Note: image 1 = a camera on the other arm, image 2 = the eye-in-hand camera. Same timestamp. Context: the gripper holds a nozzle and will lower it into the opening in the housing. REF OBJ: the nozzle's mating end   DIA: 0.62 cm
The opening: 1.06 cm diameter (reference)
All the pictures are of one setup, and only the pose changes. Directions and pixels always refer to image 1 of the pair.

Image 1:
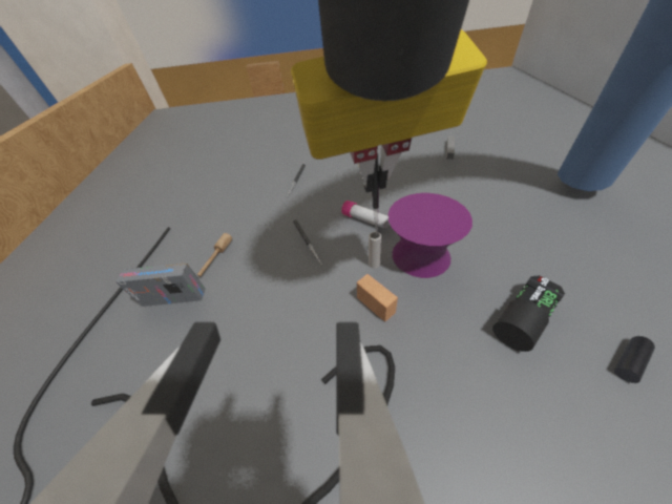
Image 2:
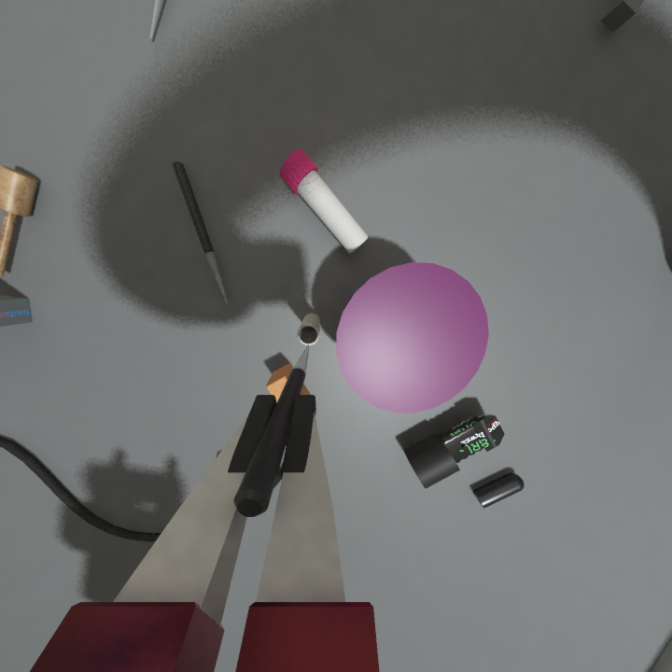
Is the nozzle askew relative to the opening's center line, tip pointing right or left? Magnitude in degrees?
2° right
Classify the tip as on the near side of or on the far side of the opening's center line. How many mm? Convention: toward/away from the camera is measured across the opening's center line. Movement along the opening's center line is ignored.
4.7 mm to the near side
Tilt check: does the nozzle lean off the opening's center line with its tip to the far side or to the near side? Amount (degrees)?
3° to the far side
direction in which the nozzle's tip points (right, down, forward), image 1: [0.13, 0.64, 0.76]

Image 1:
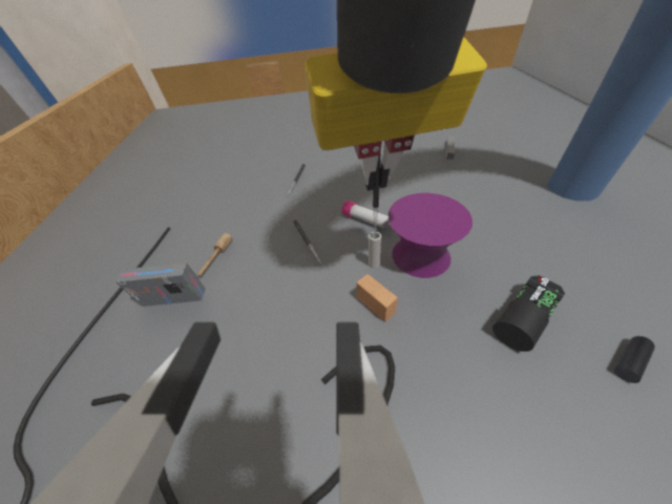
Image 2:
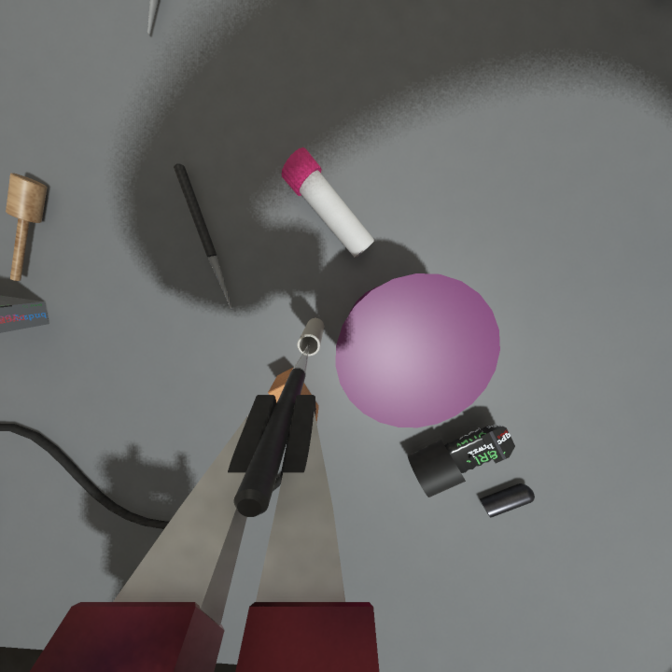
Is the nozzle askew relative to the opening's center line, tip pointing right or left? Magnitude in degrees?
0°
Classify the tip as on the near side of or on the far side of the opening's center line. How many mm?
0.0 mm
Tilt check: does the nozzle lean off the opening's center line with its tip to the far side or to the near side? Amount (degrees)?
0°
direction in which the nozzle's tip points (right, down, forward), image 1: [0.08, 0.68, 0.73]

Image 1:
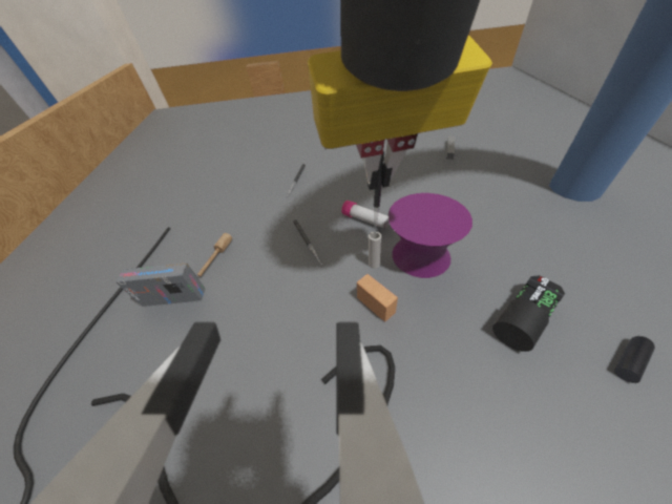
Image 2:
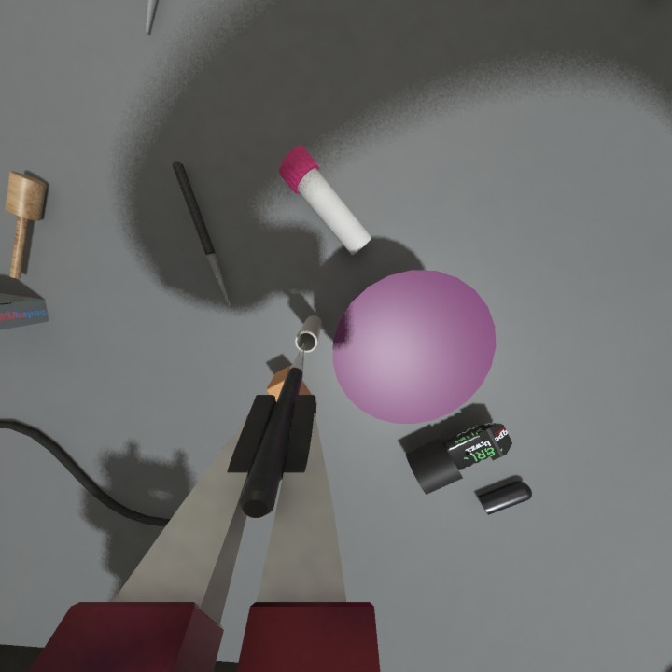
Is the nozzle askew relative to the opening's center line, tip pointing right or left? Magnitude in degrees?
2° left
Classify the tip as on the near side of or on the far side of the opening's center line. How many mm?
1.3 mm to the near side
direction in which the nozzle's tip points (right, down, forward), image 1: [0.05, 0.68, 0.73]
